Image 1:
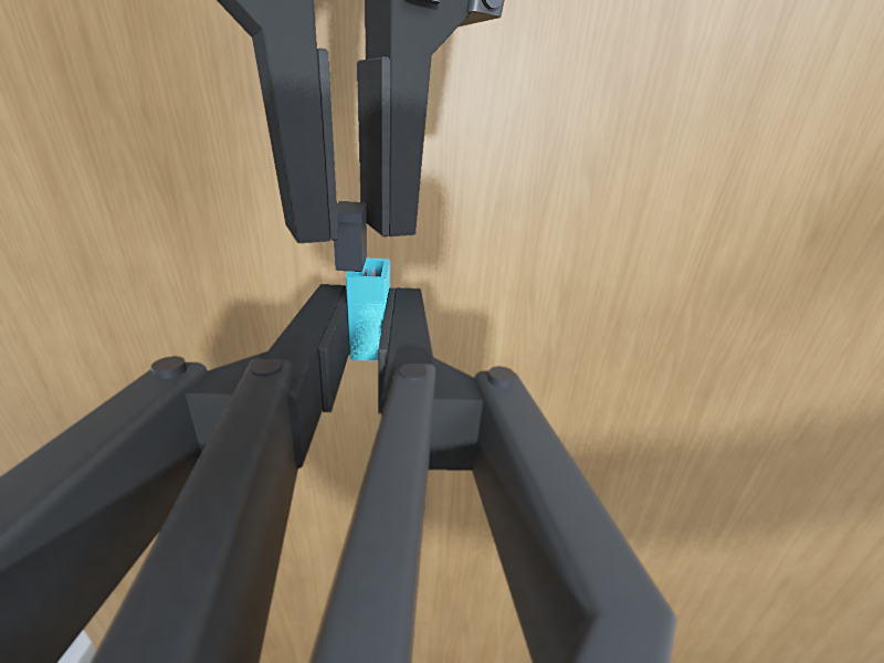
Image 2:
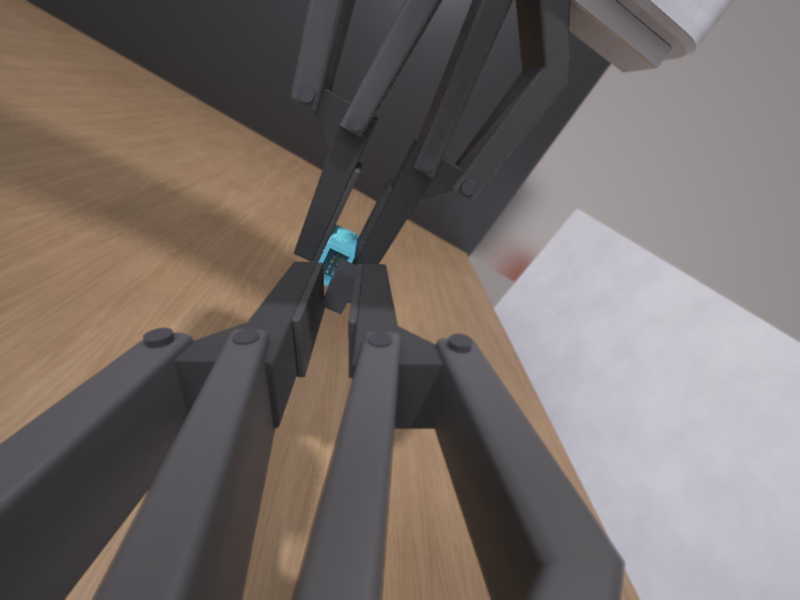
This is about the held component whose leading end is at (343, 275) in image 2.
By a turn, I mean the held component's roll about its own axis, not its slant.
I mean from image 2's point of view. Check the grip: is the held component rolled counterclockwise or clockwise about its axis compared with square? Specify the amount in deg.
clockwise, 25.0 deg

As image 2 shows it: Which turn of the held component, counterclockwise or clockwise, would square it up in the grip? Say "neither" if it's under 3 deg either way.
counterclockwise

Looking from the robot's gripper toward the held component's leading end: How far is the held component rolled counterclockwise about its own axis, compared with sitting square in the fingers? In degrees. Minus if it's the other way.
-25.0

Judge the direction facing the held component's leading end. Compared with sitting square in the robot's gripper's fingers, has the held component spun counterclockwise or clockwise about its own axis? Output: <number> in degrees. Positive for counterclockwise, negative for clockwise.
25.0
